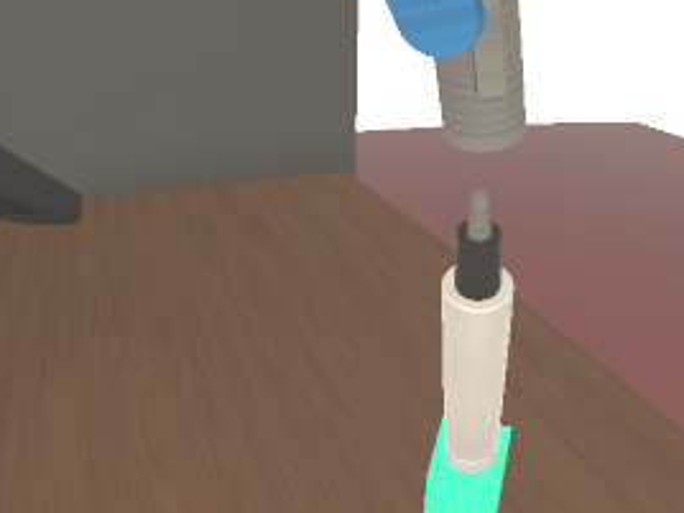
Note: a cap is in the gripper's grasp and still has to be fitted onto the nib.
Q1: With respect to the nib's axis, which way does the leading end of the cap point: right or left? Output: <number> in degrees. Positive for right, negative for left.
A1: 5
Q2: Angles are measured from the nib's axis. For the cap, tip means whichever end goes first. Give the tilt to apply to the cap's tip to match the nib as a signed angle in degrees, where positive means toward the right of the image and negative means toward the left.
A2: -5°
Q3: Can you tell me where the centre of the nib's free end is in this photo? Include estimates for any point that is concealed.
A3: (479, 194)
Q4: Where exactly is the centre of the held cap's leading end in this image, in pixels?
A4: (484, 131)
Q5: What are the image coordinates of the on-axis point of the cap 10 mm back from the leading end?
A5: (480, 79)
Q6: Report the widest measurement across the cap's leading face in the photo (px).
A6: 82 px
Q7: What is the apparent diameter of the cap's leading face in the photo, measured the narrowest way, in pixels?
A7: 41 px
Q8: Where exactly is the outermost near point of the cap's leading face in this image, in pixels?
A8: (484, 153)
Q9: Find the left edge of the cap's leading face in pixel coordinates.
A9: (443, 133)
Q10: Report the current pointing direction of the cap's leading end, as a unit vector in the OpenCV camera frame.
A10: [0.16, 0.72, 0.68]
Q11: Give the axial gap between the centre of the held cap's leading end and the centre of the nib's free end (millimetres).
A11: 15 mm
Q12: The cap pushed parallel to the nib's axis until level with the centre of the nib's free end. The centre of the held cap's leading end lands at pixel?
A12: (483, 198)
